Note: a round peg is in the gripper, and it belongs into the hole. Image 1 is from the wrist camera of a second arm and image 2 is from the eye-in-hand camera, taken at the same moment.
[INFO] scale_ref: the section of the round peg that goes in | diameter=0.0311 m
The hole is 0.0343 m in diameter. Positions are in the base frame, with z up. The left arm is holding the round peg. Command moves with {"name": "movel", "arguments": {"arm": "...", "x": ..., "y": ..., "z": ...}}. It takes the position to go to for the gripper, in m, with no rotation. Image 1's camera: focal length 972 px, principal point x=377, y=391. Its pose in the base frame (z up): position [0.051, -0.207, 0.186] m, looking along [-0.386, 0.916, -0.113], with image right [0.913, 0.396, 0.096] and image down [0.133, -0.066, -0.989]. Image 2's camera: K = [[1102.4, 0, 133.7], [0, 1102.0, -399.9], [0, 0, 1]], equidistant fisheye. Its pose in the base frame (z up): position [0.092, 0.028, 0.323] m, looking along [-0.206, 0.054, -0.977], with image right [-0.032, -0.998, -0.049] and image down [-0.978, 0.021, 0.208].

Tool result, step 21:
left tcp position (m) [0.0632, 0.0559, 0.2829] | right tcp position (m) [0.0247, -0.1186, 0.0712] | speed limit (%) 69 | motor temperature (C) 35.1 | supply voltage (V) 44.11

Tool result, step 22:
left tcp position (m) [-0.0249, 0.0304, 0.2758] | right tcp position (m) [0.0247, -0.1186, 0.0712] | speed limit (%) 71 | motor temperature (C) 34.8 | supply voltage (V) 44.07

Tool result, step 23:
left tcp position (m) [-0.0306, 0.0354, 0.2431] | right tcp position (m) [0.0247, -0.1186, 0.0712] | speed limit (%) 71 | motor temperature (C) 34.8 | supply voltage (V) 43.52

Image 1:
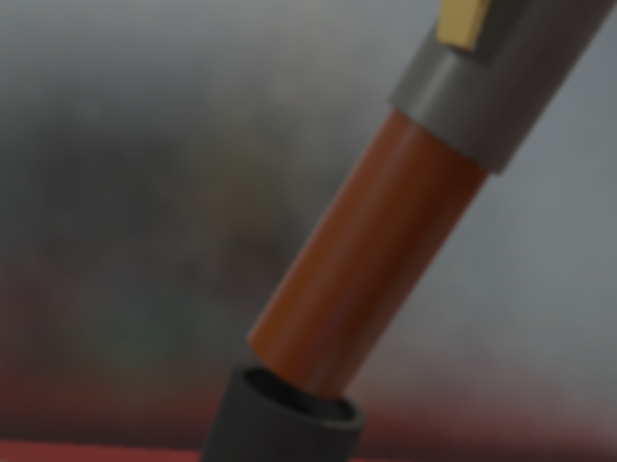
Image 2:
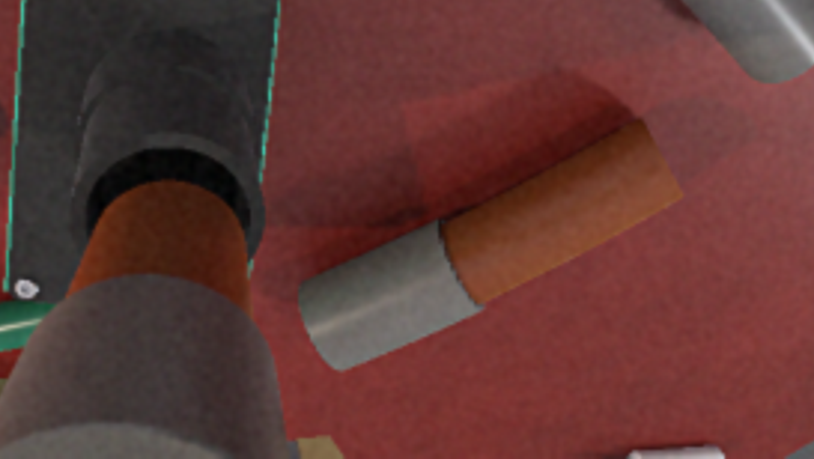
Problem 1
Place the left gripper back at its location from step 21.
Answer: {"name": "movel", "arguments": {"arm": "left", "x": 0.0632, "y": 0.0559, "z": 0.2829}}

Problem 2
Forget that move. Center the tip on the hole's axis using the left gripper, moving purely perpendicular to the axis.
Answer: {"name": "movel", "arguments": {"arm": "left", "x": -0.0265, "y": 0.0356, "z": 0.2417}}
